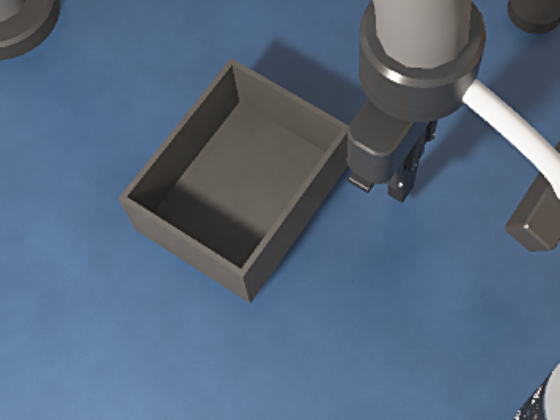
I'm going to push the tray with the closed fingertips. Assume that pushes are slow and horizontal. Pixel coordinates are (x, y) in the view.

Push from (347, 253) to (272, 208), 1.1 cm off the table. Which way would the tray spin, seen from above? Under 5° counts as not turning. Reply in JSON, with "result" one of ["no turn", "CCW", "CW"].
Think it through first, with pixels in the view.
In the view, it goes mostly left.
The center of mass is at (241, 183). Projected to the push's height, it's at (242, 189).
The push's line passes through the center of mass.
Pushing left, through the center of mass, slides it with almost no turn.
Answer: {"result": "no turn"}
